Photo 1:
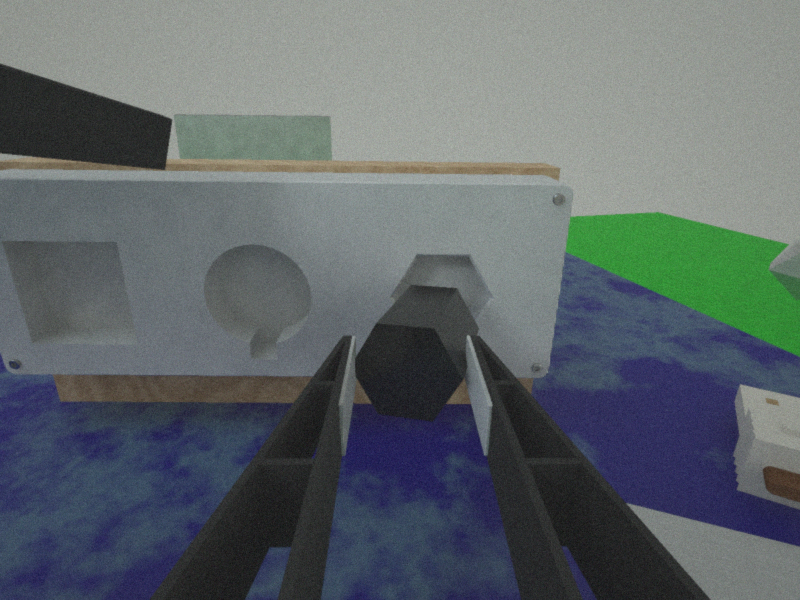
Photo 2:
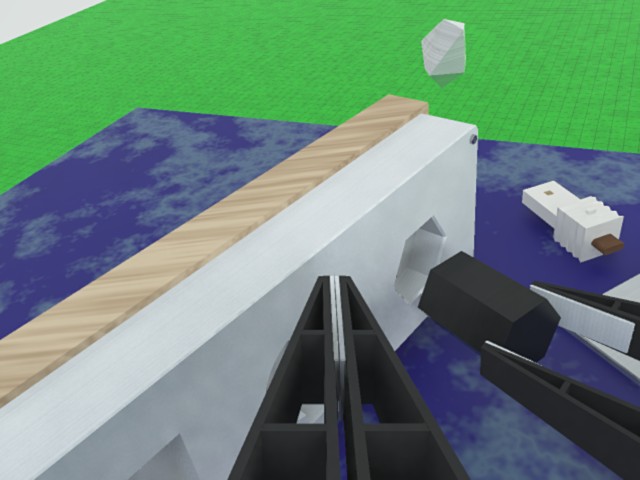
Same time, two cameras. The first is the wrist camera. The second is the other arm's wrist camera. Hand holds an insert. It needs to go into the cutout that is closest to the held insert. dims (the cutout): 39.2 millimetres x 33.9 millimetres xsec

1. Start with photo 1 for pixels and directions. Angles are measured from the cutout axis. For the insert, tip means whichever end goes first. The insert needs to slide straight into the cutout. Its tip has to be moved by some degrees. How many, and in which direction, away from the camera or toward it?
7 degrees, toward the camera.
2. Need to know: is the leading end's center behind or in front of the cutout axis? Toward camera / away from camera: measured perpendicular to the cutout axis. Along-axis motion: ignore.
behind
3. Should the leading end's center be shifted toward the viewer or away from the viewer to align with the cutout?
toward
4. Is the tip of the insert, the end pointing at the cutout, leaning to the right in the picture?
Yes
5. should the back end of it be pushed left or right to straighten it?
right
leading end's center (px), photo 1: (433, 324)
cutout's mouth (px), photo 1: (441, 298)
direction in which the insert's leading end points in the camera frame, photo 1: [0.26, -0.29, 0.92]
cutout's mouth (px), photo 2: (421, 261)
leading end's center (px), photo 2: (448, 287)
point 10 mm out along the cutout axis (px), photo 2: (441, 269)
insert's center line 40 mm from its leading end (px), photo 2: (526, 338)
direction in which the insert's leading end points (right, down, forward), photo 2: [-0.54, -0.38, 0.75]
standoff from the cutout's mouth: 0.0160 m
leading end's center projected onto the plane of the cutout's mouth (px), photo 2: (415, 274)
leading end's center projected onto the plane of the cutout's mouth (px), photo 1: (430, 308)
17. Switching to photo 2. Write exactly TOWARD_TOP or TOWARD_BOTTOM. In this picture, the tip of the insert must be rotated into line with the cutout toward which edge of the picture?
TOWARD_BOTTOM
